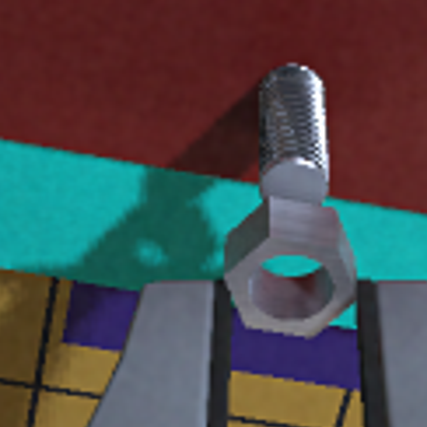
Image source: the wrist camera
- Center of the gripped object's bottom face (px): (290, 244)
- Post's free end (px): (293, 188)
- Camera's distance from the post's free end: 11.8 cm
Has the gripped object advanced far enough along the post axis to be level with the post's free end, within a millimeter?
Yes
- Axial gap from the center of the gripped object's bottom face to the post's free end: 0.2 mm
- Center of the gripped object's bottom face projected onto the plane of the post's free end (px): (290, 243)
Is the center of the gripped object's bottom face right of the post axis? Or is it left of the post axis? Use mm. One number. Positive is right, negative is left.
-0.3
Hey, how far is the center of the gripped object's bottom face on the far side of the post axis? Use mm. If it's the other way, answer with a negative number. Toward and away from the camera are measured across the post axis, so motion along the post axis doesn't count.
5.7
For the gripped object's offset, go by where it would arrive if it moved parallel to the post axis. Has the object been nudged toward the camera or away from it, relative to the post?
Away from it
